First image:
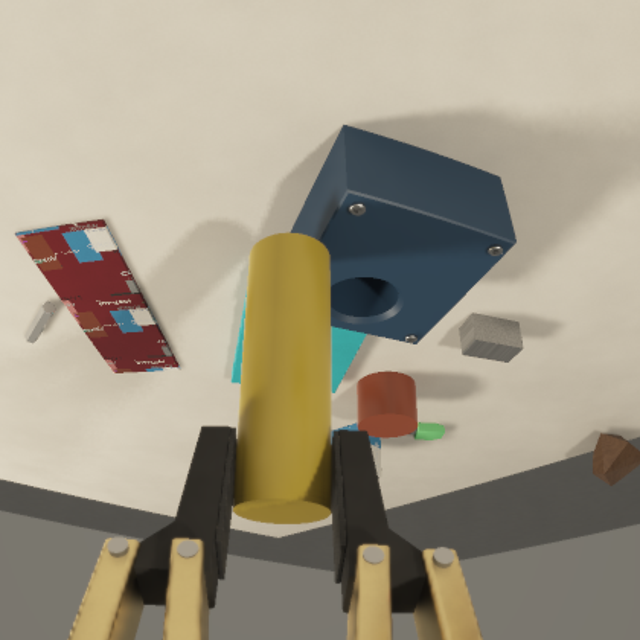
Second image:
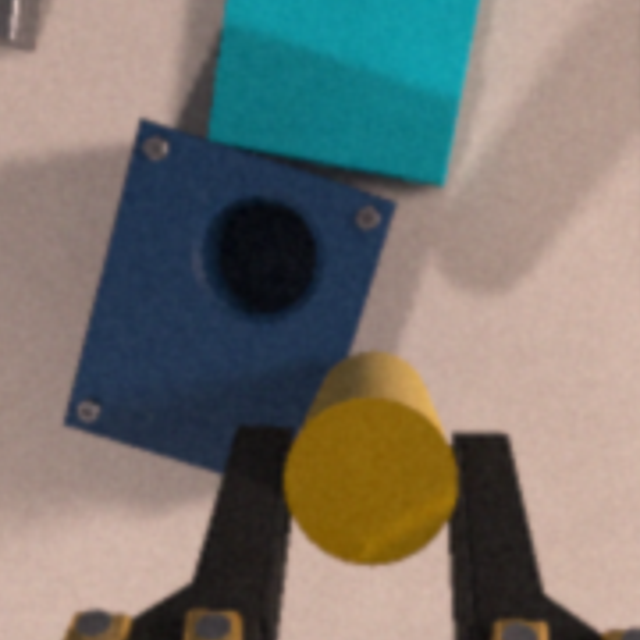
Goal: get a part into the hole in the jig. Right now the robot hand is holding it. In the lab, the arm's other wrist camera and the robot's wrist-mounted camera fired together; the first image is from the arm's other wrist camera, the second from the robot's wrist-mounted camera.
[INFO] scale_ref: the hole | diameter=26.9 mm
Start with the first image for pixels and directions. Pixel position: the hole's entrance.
(362, 301)
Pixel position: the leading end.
(289, 258)
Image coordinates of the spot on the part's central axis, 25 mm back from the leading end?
(287, 323)
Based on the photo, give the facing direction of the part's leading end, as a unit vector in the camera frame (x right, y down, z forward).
[0.04, -0.95, 0.32]
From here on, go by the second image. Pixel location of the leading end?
(373, 406)
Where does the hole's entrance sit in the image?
(257, 256)
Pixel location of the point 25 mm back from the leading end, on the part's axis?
(372, 423)
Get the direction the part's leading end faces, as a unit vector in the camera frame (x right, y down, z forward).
[0.02, -0.23, 0.97]
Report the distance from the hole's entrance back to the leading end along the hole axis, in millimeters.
7.4
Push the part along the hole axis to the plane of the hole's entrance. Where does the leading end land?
(373, 402)
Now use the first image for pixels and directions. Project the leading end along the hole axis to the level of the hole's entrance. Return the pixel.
(290, 241)
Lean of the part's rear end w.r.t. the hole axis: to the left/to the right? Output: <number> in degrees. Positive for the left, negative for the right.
0
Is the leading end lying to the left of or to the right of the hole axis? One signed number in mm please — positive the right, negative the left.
-24.9
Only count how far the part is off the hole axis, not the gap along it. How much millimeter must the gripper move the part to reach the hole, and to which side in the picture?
24.9 mm to the right
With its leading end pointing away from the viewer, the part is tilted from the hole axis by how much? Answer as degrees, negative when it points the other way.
0
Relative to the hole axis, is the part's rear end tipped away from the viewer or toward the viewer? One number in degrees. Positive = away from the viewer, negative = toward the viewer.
0
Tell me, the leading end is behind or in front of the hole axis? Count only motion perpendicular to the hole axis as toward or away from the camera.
In front
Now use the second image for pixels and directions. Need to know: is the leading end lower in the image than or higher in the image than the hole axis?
Lower
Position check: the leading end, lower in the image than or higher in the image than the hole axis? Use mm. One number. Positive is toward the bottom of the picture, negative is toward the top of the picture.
33.8
